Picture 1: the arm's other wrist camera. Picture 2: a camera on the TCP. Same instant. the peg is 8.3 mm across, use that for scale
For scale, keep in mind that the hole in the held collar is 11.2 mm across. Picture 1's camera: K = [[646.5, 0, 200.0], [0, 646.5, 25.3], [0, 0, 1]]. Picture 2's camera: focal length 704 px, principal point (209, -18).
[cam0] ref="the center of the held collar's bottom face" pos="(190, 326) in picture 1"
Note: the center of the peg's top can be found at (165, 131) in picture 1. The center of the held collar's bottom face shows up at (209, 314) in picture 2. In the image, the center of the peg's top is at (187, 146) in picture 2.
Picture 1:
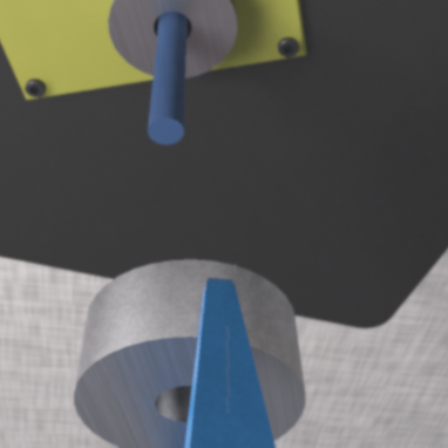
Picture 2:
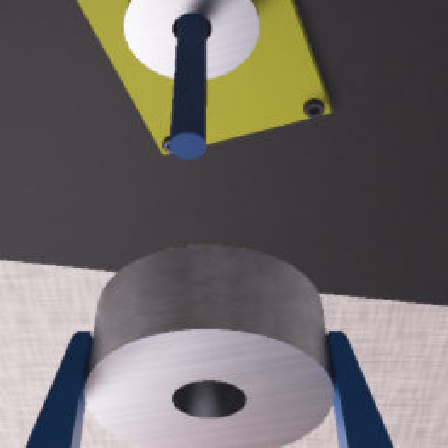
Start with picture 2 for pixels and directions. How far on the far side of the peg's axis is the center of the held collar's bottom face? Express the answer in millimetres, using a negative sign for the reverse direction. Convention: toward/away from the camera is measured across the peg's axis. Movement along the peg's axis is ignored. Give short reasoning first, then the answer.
Picture 2: leading end at (209, 314), peg at (187, 146)
Picture 1: leading end at (190, 326), peg at (165, 131)
Let g be the gap along the axis, d the offset away from picture 2's camera, and s the offset to the right in picture 2
s ≈ 4.8 mm
In picture 2 it looks 27.1 mm out along the axis: 0.72 g + 0.69 d - 0.01 s = 27.1
In picture 1 it looks 6.7 mm across the axis (right is positive): -1.0 d - 0.09 s = 6.7
Solving: g = 44.5 mm, d = -7.1 mm
=> -7.1

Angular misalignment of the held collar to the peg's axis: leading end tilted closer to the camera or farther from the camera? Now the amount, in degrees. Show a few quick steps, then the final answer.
If it were straight, the held collar would be seen about 58° from end-on
It's seen about 58° from end-on
Its back end leans 58 - 58 = 0°
=> 0°
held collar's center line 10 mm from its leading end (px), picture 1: (190, 382)
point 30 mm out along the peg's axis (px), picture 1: (158, 237)
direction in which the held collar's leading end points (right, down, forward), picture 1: [0.00, -0.54, 0.84]
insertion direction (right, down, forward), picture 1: [0.00, -0.54, 0.84]
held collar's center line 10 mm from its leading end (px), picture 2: (209, 375)
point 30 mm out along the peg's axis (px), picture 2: (183, 263)
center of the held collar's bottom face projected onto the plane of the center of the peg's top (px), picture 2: (209, 123)
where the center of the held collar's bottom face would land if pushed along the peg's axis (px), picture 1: (193, 150)

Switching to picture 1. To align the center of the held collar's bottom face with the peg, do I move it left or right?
left

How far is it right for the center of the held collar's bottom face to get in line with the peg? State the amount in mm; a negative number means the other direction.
-6.6

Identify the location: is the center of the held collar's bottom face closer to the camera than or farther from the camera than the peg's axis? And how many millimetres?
farther, 5.6 mm

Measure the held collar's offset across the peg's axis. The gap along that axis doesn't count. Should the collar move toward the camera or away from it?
toward
